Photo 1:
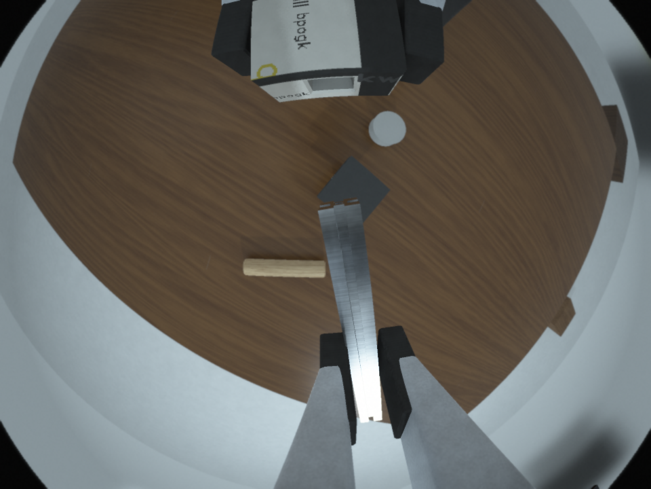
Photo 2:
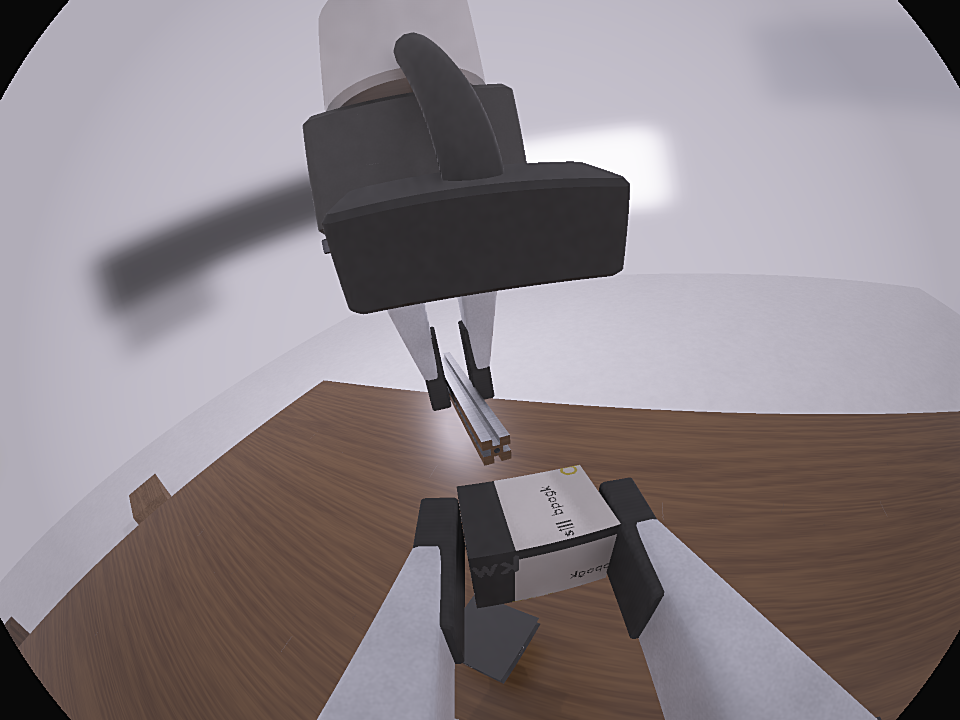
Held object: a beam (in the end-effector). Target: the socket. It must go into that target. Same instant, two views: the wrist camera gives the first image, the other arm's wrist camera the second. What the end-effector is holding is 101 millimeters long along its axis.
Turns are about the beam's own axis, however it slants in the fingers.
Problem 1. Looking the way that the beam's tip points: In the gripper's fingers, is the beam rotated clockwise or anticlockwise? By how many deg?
4° anticlockwise

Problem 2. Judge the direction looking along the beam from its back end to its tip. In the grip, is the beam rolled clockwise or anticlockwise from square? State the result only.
Anticlockwise
